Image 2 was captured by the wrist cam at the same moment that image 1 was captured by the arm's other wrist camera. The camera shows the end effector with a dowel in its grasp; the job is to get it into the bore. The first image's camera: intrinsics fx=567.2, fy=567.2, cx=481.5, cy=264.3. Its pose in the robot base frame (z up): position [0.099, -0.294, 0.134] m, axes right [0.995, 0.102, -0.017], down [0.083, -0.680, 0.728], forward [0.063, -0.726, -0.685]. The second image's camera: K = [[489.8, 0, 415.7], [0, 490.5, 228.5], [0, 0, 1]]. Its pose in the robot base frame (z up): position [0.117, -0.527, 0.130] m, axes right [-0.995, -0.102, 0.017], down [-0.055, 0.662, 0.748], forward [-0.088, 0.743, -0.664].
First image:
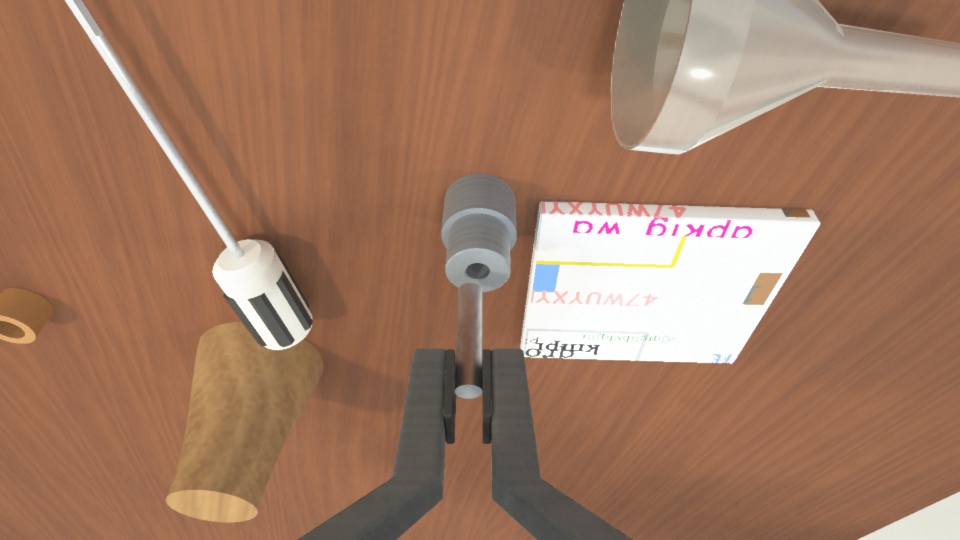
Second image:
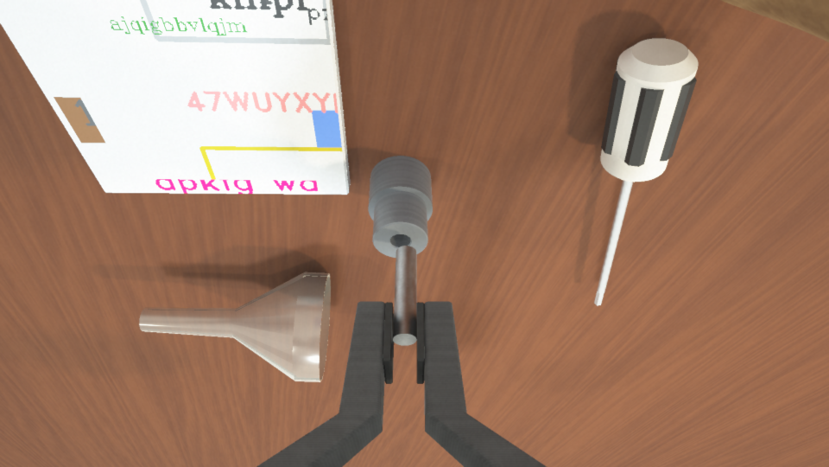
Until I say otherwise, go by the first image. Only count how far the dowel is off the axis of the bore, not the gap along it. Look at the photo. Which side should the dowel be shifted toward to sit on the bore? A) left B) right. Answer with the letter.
B
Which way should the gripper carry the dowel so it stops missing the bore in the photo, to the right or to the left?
It should carry it to the right.
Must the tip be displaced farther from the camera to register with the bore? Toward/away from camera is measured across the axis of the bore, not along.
no
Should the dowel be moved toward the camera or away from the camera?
toward the camera
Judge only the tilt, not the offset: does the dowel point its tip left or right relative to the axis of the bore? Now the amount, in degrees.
1° left
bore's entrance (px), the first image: (477, 272)
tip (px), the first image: (470, 290)
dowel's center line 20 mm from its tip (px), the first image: (469, 353)
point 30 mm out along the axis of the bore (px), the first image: (475, 366)
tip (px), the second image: (406, 252)
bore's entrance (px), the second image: (400, 241)
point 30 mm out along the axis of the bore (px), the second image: (399, 324)
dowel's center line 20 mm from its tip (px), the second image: (405, 306)
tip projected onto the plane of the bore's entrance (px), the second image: (406, 238)
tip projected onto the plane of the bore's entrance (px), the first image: (471, 275)
